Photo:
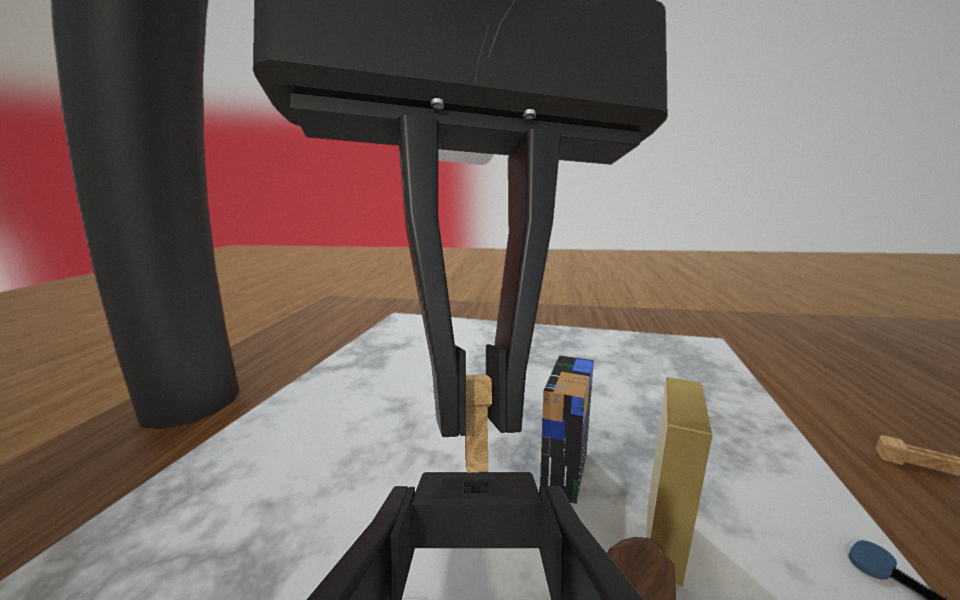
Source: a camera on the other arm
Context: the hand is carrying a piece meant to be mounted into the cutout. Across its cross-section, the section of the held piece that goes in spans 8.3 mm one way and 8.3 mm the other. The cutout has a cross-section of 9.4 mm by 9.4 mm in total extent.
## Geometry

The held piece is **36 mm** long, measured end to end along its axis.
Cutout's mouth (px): [475, 487]
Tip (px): [476, 468]
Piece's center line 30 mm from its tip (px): [475, 389]
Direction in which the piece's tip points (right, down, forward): [0.02, 0.99, -0.11]
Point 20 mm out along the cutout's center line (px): [475, 433]
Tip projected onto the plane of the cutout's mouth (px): [476, 482]
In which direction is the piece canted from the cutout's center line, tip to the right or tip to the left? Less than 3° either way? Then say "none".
none
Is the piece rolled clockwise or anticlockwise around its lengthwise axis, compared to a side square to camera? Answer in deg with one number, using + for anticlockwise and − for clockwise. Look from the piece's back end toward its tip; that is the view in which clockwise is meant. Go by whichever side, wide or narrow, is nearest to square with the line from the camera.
6
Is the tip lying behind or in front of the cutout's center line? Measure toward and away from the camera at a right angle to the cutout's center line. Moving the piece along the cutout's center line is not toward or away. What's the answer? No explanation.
Behind
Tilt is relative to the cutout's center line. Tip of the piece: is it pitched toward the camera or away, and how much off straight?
Toward, 3°
